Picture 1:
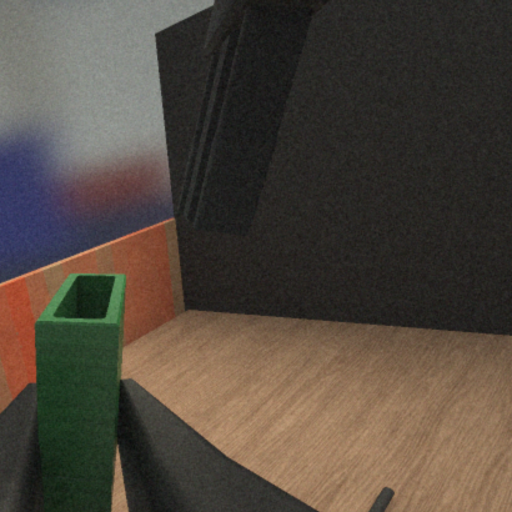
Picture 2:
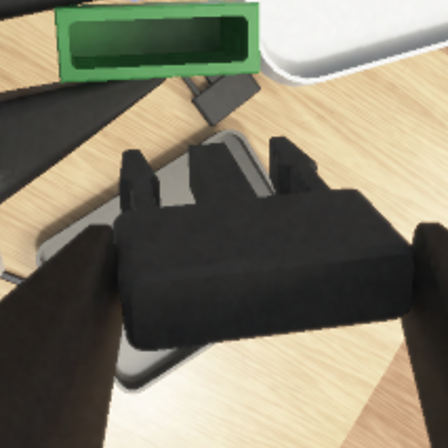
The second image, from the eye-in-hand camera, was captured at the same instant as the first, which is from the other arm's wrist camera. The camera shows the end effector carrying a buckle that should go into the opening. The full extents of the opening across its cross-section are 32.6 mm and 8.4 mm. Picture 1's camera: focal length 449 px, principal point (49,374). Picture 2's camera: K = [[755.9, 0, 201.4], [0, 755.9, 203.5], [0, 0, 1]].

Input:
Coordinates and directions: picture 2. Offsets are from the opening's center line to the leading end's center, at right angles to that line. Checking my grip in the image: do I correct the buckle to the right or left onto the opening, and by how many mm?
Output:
Left, 6 mm
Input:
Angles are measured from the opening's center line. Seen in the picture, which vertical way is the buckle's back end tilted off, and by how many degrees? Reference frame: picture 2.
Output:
Down, 8°
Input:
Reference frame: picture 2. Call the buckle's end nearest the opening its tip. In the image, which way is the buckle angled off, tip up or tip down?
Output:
Tip up
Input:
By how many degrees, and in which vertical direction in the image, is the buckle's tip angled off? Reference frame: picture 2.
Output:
8° up
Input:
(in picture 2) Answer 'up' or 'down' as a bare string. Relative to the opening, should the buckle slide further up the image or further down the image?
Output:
up
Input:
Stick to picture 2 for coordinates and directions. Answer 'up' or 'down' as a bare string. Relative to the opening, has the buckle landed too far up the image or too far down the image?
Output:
down
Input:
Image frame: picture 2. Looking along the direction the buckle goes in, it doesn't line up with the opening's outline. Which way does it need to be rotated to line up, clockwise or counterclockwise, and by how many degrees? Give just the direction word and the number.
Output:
clockwise 2
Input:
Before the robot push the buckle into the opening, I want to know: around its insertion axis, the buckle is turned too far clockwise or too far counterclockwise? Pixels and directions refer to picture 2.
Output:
Too far counterclockwise
